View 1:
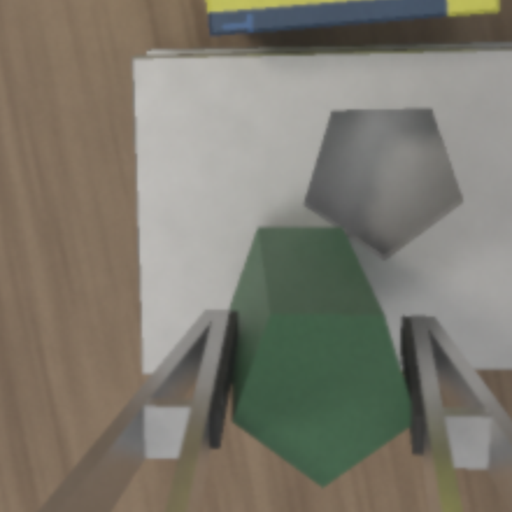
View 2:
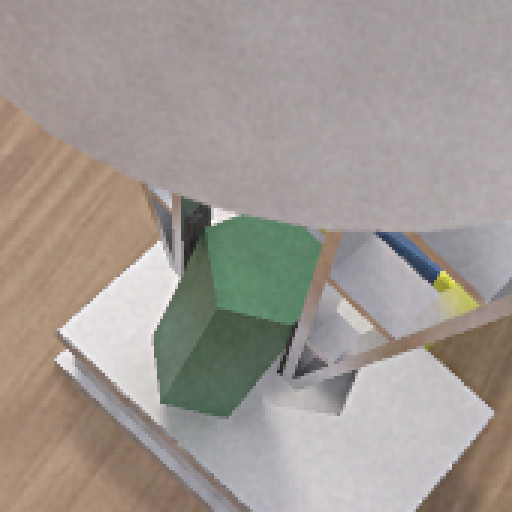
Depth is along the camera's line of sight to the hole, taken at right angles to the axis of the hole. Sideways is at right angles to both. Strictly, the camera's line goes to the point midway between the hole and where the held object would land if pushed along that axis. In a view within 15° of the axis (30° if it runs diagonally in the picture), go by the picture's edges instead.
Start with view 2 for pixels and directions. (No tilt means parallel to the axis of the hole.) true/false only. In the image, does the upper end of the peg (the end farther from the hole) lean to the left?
false

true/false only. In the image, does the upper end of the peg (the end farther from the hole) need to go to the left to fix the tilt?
true

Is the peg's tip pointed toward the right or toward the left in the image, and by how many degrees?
Toward the left, 5°

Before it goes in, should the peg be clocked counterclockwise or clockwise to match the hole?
counterclockwise

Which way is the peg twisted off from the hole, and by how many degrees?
Clockwise, 3°

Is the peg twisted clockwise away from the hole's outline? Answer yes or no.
Yes

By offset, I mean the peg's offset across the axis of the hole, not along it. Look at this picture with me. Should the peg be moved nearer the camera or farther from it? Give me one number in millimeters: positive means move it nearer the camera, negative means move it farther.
-11.8 mm

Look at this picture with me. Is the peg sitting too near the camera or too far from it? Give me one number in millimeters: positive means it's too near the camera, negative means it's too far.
+11.8 mm

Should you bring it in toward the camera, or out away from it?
Out away from it

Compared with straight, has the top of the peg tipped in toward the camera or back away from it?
It has tipped 2 degrees in toward the camera.

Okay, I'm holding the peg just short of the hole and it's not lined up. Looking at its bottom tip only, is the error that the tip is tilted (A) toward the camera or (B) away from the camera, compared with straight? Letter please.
B

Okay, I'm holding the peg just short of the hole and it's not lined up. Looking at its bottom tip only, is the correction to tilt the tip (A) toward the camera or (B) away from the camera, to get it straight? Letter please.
A

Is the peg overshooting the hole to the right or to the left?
left

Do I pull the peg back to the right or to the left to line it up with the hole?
right

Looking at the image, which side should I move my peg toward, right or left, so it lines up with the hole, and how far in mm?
Right, 18.4 mm
